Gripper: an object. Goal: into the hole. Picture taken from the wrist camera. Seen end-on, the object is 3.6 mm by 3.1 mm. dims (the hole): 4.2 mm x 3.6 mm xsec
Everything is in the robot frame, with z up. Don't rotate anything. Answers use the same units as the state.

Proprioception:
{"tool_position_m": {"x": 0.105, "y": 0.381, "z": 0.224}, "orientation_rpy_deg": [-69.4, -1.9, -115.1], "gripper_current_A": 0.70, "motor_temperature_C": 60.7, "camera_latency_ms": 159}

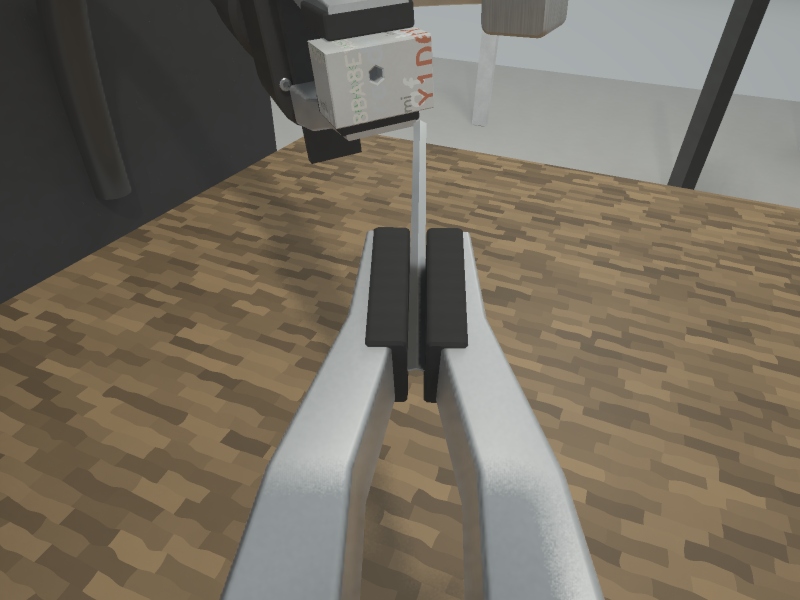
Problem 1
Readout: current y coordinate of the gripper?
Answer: 0.381 m

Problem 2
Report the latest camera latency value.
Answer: 159 ms
